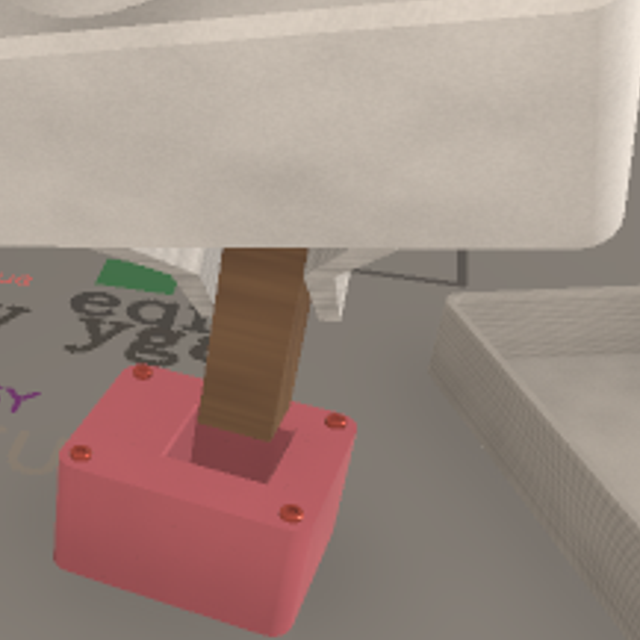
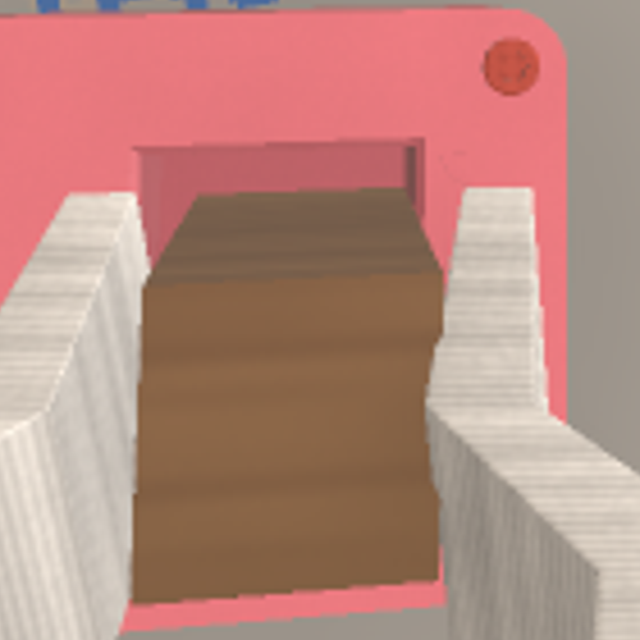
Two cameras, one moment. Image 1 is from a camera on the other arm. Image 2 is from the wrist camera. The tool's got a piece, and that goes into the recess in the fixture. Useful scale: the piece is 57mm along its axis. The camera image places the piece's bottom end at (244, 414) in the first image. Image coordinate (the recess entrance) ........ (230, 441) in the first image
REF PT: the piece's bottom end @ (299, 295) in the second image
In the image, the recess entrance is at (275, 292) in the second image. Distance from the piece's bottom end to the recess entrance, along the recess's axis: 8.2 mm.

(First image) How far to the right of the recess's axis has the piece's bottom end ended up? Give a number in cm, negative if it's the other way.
+0.2

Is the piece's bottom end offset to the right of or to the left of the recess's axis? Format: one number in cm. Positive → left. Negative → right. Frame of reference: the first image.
-0.2

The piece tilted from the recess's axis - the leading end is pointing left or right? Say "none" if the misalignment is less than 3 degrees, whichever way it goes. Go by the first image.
none

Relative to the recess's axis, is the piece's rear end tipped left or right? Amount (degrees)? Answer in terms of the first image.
right, 0.3 degrees
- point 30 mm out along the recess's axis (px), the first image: (247, 335)
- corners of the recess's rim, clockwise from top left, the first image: (198, 404), (293, 429), (265, 481), (165, 454)
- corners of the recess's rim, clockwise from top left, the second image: (139, 156), (416, 147), (411, 427), (127, 445)
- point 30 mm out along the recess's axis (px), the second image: (266, 351)
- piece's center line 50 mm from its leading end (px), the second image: (292, 411)
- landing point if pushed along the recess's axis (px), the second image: (300, 282)
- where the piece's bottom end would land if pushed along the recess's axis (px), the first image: (239, 442)

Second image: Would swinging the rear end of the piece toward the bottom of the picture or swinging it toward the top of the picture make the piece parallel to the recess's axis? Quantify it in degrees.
down, 0.4 degrees

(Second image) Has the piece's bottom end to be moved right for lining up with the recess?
no

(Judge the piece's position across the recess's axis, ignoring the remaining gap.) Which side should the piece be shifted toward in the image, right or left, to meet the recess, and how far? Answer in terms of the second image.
Left, 2 mm
